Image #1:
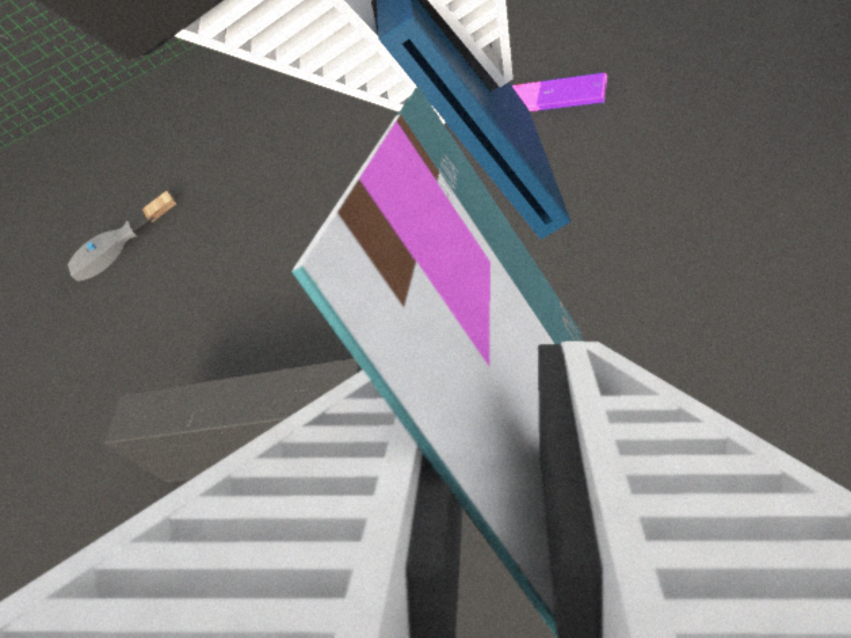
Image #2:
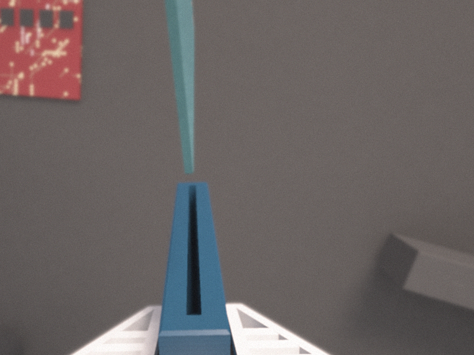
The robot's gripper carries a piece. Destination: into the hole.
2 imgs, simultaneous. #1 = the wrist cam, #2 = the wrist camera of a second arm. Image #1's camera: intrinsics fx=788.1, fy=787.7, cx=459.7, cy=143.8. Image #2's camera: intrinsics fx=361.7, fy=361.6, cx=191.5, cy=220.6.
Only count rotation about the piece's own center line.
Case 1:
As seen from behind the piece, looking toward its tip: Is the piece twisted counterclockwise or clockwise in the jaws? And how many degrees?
31 degrees counterclockwise

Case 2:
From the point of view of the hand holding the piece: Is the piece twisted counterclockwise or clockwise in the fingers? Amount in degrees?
31 degrees counterclockwise

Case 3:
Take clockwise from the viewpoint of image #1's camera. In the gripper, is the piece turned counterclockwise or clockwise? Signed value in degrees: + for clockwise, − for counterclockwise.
-31

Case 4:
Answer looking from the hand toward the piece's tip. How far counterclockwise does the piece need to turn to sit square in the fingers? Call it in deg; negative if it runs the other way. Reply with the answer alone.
-31
